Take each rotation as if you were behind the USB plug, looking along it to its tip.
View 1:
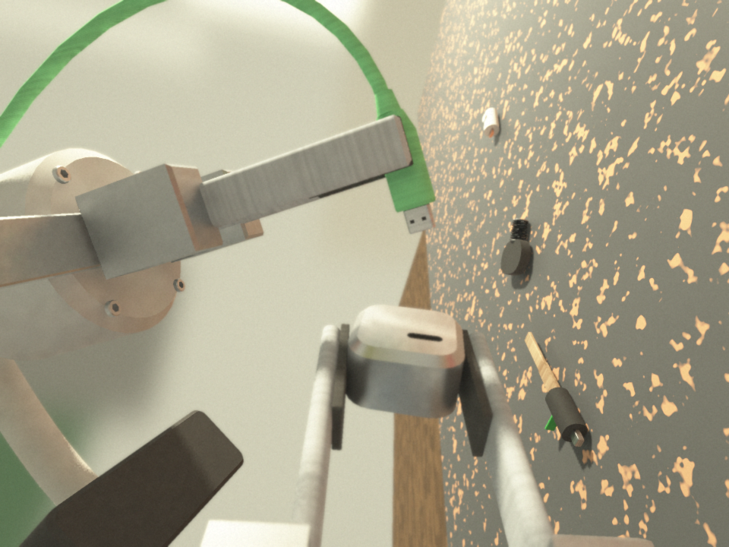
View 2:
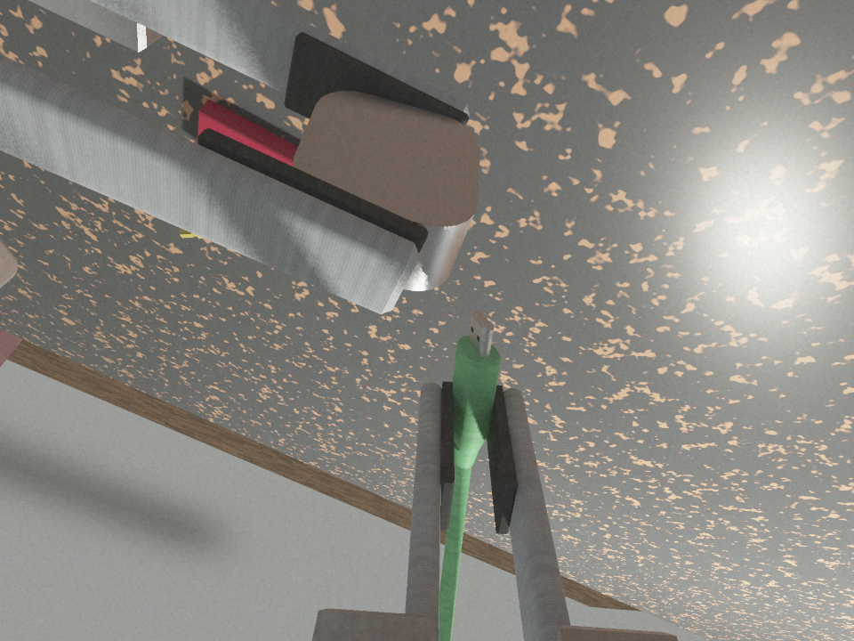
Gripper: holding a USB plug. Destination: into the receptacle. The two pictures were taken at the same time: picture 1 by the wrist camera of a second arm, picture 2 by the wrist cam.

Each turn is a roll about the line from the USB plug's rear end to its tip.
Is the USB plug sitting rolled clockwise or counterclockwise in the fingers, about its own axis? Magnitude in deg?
clockwise, 18 degrees

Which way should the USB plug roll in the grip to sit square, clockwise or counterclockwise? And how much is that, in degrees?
counterclockwise, 18 degrees

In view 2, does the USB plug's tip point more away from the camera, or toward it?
toward
